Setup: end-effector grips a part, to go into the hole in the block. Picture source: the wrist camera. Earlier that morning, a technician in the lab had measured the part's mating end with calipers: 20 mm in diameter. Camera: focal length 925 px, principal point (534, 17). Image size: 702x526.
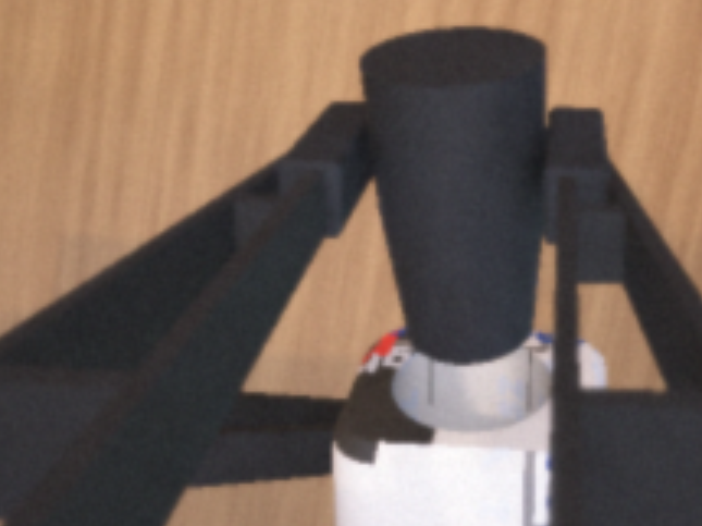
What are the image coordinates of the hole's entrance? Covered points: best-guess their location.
(473, 381)
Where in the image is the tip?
(470, 324)
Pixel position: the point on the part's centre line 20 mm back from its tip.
(461, 177)
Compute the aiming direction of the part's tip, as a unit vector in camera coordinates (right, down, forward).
[0.04, 0.96, 0.28]
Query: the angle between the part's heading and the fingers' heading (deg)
84.9
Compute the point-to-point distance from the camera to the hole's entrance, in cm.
12.9 cm
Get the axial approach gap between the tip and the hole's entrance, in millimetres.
10
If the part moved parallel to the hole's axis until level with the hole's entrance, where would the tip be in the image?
(470, 397)
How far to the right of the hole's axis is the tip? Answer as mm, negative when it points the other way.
0
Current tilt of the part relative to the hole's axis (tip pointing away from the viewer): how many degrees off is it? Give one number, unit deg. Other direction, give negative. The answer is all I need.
+4.8
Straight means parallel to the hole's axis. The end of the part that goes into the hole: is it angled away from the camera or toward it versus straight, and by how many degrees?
Away from the camera, 4.8°
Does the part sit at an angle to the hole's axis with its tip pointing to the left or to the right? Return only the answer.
Right
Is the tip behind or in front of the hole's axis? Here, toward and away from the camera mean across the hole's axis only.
In front
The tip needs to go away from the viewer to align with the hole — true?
Yes
